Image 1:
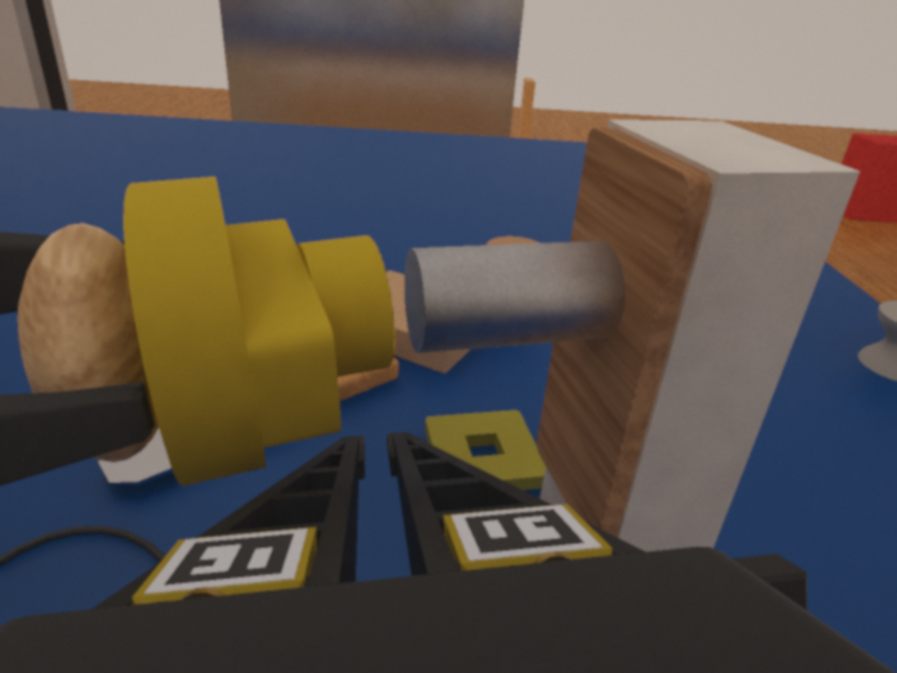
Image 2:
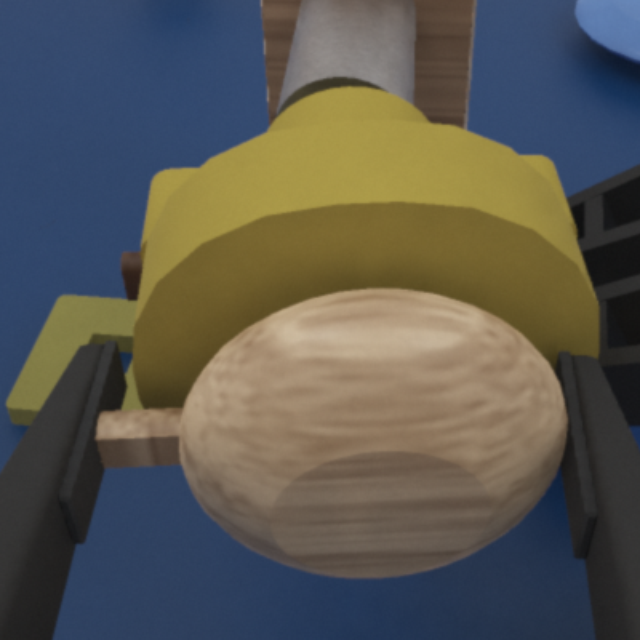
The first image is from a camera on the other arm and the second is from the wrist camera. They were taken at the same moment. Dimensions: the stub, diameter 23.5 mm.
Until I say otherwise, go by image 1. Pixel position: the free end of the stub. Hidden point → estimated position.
[413, 301]

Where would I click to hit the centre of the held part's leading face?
[376, 302]

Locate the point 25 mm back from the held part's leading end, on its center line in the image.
[258, 320]

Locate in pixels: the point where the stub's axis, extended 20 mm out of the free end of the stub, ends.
[323, 306]

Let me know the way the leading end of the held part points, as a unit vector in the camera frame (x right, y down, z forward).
[0.94, -0.16, 0.31]

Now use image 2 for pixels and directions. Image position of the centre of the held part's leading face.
[349, 162]

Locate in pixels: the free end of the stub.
[343, 137]

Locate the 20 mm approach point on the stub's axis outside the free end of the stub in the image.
[334, 210]

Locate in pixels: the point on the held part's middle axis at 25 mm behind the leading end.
[359, 270]

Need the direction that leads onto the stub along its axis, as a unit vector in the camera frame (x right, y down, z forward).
[0.06, -0.60, 0.80]

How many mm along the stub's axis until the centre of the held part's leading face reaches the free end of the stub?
8.7 mm

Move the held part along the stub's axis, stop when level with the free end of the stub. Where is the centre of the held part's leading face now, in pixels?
[352, 132]

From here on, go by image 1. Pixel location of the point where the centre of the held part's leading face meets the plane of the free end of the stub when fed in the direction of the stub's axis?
[415, 299]

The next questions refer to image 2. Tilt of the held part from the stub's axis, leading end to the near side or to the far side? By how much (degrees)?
2° to the near side

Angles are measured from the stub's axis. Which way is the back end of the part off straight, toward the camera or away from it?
Away from the camera, by 2°.

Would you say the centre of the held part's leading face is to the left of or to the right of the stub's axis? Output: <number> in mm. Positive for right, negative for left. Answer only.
+1.5

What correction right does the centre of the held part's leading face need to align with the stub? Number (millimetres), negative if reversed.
-1.5

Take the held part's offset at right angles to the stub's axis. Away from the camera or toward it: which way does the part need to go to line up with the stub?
away

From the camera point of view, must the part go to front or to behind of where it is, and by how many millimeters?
To behind, 1.3 mm
